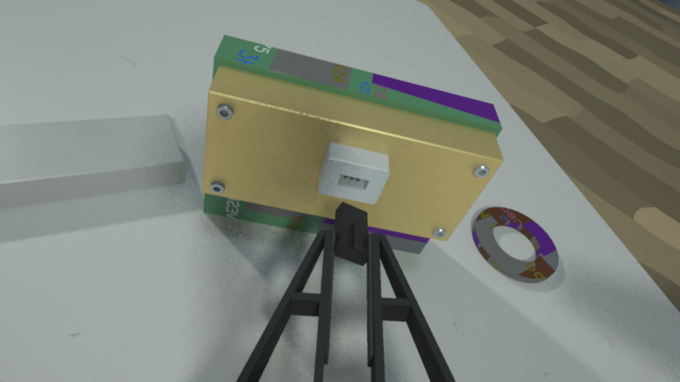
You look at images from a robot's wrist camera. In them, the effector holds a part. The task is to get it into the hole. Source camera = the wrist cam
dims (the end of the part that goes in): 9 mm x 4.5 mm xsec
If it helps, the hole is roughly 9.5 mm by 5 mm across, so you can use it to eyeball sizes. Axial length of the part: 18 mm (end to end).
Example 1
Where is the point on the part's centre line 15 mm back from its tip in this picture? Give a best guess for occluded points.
(351, 246)
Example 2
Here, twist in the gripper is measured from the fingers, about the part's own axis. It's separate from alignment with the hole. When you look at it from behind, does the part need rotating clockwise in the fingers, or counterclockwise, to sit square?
counterclockwise
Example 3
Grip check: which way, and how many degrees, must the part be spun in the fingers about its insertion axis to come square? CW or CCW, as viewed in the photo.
CCW 26°
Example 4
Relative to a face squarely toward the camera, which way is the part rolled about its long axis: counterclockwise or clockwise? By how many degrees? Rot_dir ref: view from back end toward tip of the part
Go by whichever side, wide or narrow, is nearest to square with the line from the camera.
clockwise, 31°
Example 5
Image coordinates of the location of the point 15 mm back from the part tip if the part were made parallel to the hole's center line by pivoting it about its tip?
(350, 248)
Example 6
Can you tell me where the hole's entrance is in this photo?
(353, 182)
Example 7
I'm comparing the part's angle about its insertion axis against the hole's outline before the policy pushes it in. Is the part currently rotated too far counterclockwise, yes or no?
No.
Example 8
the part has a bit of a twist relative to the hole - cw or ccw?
cw
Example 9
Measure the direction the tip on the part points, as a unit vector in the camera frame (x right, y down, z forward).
[0.02, -0.66, 0.75]
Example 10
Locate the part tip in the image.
(351, 210)
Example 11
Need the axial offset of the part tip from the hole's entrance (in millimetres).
9 mm
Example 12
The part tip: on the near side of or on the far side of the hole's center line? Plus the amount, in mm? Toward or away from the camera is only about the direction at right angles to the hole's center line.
far side, 3 mm
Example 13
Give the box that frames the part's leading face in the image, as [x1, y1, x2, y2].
[335, 200, 367, 220]
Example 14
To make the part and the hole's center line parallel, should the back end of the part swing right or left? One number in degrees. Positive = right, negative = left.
-1
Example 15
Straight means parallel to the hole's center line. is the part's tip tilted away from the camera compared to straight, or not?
yes
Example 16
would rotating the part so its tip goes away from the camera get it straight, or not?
no
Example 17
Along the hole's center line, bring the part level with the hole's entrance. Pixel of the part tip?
(351, 189)
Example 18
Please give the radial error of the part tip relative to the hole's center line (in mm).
3 mm
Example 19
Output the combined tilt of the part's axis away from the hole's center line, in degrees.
4°
